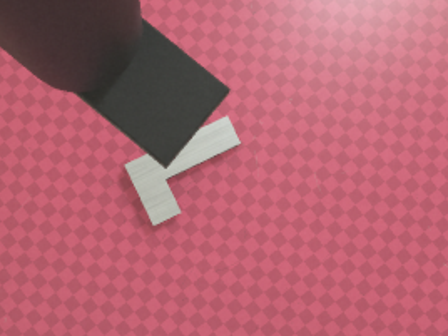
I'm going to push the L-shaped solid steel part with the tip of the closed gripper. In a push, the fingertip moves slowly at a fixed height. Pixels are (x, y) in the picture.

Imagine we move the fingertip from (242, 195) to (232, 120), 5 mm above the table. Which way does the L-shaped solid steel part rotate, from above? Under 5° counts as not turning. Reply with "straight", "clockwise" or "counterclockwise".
counterclockwise
